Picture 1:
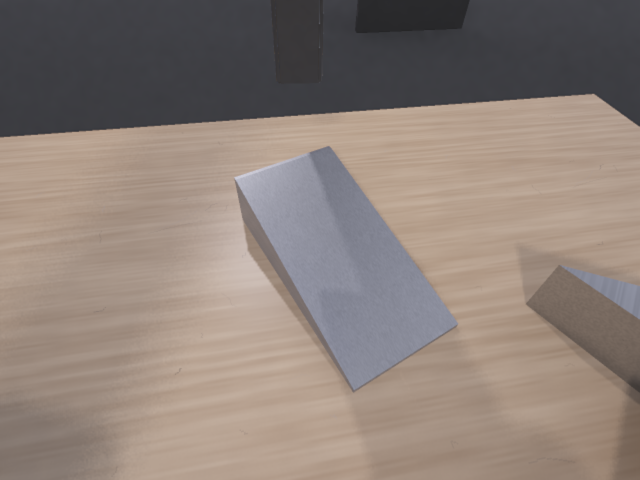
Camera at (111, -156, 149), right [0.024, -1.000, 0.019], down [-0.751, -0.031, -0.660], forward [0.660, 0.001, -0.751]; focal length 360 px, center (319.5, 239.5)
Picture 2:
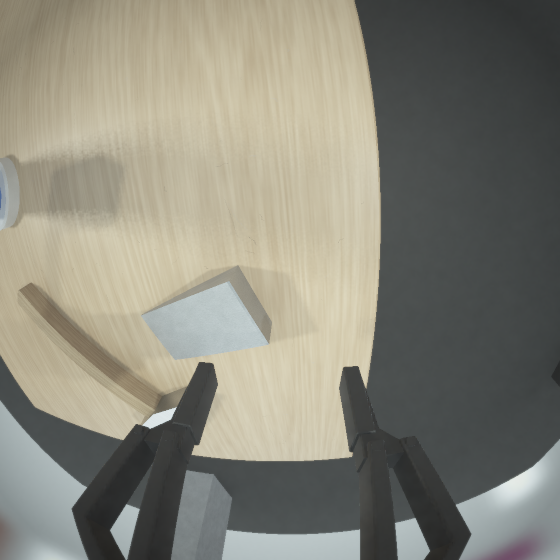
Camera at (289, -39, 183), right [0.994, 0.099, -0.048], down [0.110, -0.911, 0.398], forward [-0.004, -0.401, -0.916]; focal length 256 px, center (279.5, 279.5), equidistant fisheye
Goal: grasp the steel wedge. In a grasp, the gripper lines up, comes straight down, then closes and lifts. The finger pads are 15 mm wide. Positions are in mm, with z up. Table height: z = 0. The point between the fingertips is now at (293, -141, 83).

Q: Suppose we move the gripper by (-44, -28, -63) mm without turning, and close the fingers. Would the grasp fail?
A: Yes

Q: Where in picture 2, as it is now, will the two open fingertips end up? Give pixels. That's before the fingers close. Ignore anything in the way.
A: (186, 337) and (267, 341)

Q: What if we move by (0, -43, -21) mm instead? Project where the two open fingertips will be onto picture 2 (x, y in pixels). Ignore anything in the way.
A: (226, 395) and (322, 399)

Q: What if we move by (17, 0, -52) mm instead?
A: (257, 327) and (353, 328)
